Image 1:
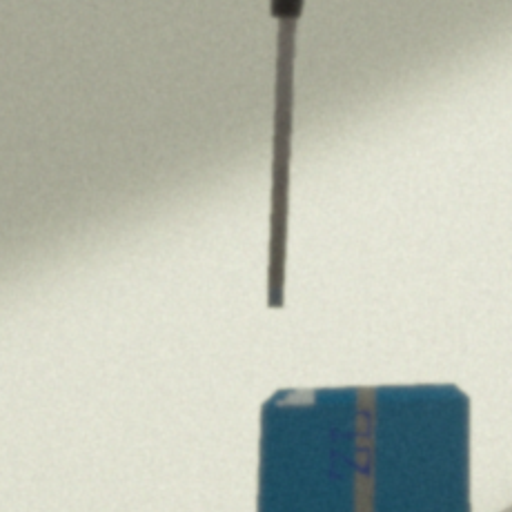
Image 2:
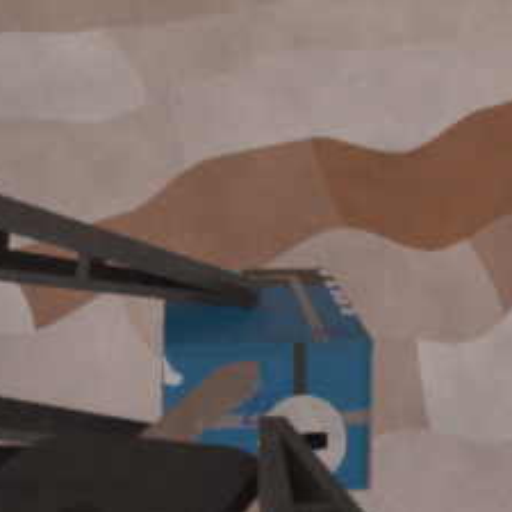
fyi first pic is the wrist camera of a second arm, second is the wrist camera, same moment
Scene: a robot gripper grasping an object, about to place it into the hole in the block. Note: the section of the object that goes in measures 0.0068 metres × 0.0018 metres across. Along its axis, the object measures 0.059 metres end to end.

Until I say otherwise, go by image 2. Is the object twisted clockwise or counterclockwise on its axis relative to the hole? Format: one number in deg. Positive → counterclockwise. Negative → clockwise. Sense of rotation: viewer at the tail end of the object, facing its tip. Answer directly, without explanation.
0

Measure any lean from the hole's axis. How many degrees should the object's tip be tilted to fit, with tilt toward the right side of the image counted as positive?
-21°

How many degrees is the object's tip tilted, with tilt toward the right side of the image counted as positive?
21°

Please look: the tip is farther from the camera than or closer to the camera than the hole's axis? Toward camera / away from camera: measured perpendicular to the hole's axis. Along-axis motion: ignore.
Closer

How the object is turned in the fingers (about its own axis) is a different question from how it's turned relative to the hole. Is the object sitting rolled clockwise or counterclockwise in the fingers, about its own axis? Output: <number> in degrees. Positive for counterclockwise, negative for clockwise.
0
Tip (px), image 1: (275, 305)
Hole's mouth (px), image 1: (386, 384)
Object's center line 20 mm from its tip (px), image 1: (283, 127)
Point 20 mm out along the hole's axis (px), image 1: (389, 213)
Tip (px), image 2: (250, 368)
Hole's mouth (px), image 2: (302, 441)
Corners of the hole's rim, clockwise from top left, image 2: (276, 433), (327, 431), (327, 449), (276, 451)
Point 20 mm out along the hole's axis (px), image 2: (318, 493)
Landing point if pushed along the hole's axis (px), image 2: (246, 351)
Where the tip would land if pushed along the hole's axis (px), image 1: (272, 388)
